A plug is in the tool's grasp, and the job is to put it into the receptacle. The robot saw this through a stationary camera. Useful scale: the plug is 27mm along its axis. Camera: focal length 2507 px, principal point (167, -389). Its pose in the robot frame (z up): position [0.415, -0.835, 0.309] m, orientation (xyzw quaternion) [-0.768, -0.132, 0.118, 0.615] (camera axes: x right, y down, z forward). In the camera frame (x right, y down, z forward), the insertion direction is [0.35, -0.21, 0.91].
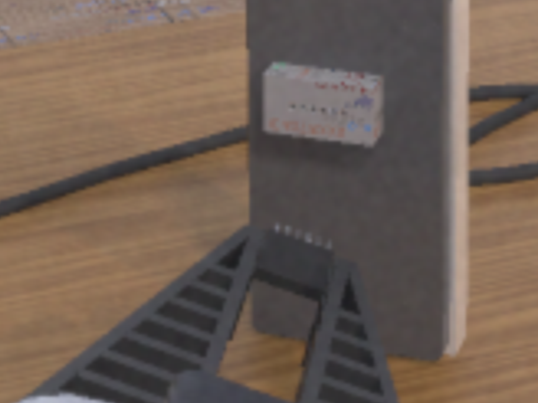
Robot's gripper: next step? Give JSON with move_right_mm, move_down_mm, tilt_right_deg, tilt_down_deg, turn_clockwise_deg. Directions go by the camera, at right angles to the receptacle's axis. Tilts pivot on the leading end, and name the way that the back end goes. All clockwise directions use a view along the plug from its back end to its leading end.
{"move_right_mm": -0.8, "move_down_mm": -26.3, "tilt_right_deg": -10, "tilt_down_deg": 1, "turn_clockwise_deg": -17}
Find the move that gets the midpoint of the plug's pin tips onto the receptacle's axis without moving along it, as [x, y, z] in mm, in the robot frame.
[-0.2, 0.0, 26.3]
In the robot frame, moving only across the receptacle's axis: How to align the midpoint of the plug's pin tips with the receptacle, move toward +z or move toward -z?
+z
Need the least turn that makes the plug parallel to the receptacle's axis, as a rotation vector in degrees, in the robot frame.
[1, 0, -10]
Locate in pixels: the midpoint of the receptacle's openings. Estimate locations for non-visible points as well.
(317, 110)
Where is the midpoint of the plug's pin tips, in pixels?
(304, 233)
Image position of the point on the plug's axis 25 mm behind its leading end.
(289, 280)
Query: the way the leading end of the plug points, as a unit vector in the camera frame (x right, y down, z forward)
[0.19, -0.20, 0.96]
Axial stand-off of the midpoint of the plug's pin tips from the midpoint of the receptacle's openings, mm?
13 mm
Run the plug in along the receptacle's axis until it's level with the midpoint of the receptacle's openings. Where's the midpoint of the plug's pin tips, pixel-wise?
(319, 210)
